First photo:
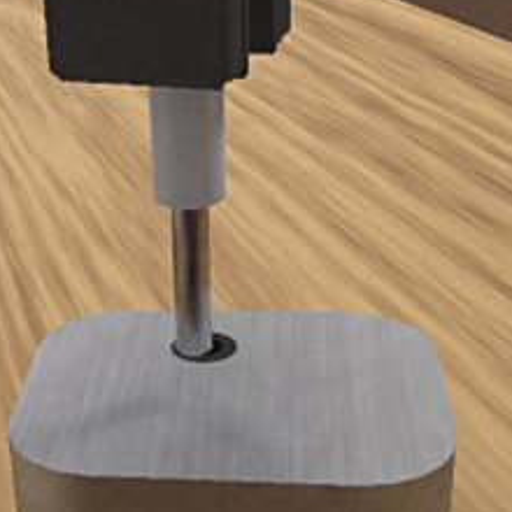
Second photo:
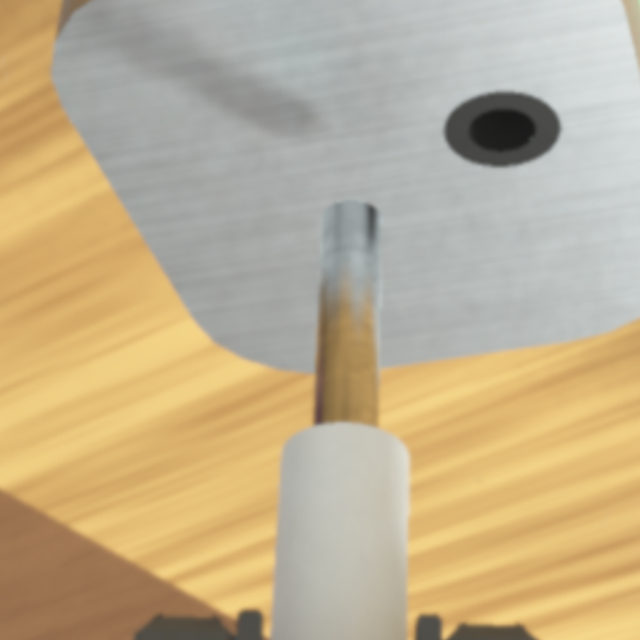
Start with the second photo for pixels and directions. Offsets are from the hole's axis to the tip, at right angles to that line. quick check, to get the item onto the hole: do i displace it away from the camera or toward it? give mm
toward the camera, 2.0 mm
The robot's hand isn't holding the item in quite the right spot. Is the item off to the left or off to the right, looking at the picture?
It's off to the left.
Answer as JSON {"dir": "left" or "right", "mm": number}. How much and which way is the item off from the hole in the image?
{"dir": "left", "mm": 10.2}
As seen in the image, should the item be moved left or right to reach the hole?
Right
